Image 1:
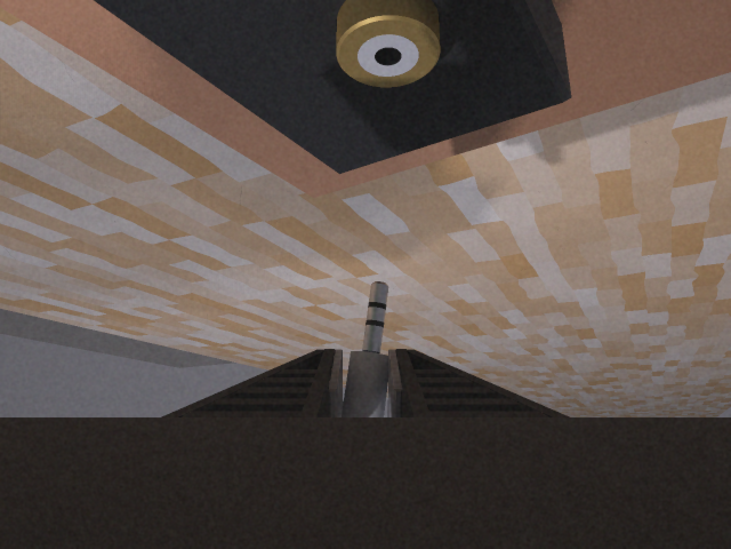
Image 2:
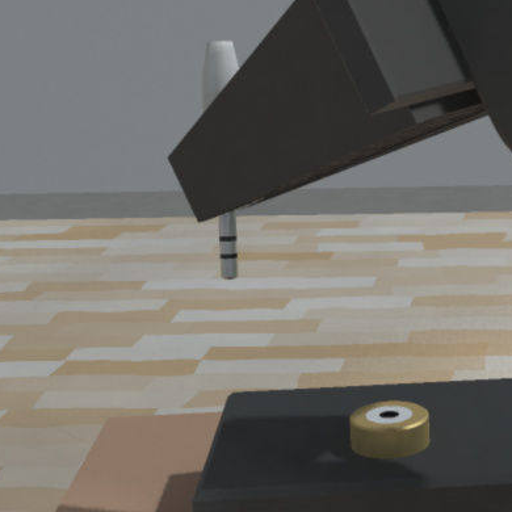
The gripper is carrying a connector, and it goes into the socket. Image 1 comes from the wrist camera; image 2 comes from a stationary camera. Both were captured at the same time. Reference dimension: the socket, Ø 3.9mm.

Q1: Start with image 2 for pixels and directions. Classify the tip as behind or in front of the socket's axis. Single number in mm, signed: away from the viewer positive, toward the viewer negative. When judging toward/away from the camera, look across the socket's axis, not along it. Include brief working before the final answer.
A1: Image 2: tip at (229, 278), socket at (389, 414)
Image 1: tip at (380, 283), socket at (388, 56)
Let g be the gap along the axis, d the offset away from image 2's camera, and s the offset to the right in image 2
s ≈ -29.3 mm
In image 2 it looks 28.9 mm out along the axis: 0.93 g + 0.37 d + 0.02 s = 28.9
In image 1 it looks -2.2 mm across the axis (right is positive): -0.82 d - 0.57 s = -2.2
Solving: g = 22.5 mm, d = 23.0 mm
Answer: 23.0

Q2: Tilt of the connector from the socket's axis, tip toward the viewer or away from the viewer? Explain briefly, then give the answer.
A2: Tip at (229, 278)
30 mm back along its center line: (223, 129)
If it were straight, that would be at (219, 131)
The difference has a component of 3.8 px away from the viewer
At about 0.83 px/mm, that's 3.8 / 0.83 = 4.6 mm
Its rear end leans asin(4.6 / 30) = 9° that way, so its tip points toward the viewer
Answer: Toward

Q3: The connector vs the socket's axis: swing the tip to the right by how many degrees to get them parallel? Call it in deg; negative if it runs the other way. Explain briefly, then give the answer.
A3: Tip at (229, 278)
30 mm back along its center line: (223, 129)
If it were straight, that would be at (219, 131)
The difference has a component of 3.1 px to the right
At about 5.16 px/mm, that's 3.1 / 5.16 = 0.6 mm
Its rear end leans asin(0.6 / 30) = 1° that way, so its tip points to the left
Answer: 1

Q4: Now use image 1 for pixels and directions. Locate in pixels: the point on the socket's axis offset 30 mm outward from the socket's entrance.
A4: (391, 249)

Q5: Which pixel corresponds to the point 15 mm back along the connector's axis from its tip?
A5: (370, 359)

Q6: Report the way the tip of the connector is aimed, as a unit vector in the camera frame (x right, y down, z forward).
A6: [0.13, -0.96, 0.24]

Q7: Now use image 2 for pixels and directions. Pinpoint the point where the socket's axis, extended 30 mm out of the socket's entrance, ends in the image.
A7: (382, 263)

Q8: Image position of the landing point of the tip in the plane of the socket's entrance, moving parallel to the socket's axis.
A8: (237, 385)

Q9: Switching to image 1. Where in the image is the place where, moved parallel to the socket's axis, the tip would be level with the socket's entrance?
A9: (379, 178)

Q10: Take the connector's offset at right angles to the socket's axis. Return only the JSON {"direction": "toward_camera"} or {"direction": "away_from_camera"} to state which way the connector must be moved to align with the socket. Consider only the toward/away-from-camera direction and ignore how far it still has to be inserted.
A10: {"direction": "toward_camera"}

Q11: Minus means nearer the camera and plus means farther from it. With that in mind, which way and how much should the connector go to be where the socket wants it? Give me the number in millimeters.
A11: -37.1 mm

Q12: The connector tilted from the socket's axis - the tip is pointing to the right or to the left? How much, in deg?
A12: 8° right

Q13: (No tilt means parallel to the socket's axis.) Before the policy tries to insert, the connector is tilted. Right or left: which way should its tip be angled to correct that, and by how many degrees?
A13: Left, 8 degrees
